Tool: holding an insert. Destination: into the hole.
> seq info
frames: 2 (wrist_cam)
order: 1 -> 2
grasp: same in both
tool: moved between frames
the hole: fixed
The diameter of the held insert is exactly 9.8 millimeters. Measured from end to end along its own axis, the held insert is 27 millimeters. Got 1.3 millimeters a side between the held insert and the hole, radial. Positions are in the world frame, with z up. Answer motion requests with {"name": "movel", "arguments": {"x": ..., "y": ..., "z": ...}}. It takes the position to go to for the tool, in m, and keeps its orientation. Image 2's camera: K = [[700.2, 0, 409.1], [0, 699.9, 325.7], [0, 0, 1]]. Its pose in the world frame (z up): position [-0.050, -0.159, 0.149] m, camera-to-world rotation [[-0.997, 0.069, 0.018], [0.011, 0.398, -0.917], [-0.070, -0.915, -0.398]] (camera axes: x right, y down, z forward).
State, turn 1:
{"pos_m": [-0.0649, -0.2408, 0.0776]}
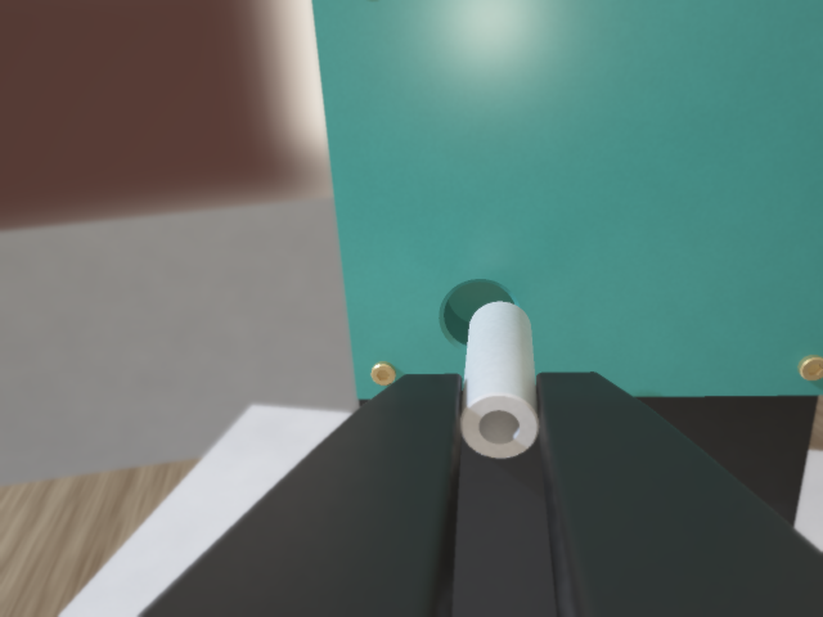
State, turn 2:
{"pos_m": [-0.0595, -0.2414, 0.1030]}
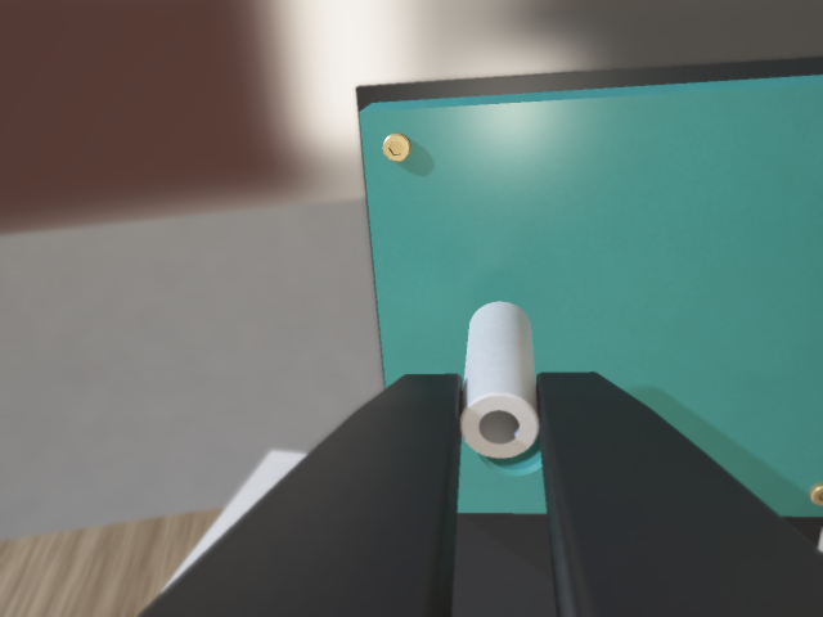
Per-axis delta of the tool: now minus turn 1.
[0.0054, -0.0006, 0.0254]
